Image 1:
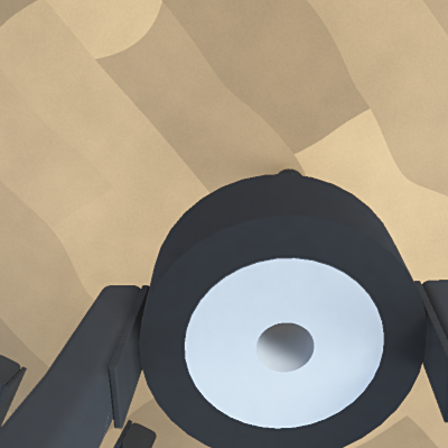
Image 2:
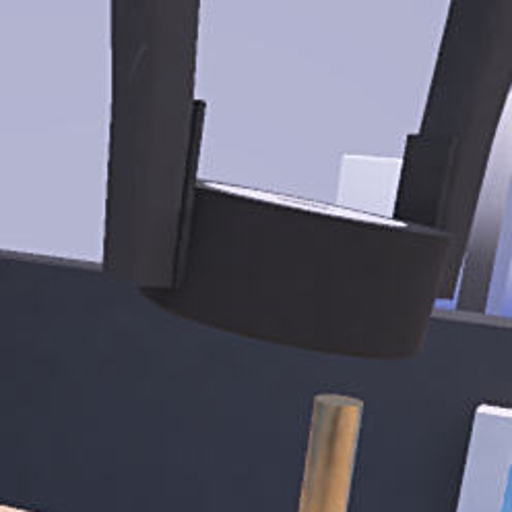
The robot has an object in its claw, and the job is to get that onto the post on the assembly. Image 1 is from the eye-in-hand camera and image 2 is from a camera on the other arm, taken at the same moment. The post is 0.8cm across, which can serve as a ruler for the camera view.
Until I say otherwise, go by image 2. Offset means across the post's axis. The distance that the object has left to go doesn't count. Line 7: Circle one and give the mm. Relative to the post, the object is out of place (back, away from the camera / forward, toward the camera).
Back, away from the camera, 16.5 mm
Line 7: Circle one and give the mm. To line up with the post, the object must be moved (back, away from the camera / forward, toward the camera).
Forward, toward the camera, 16.5 mm
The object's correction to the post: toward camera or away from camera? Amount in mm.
Toward camera, 16.5 mm.
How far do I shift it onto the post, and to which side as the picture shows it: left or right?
12.6 mm to the right
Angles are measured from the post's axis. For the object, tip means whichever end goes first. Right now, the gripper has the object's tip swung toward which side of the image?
Left
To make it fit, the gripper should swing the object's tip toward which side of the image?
Right
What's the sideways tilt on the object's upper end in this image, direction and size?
Right, 6°
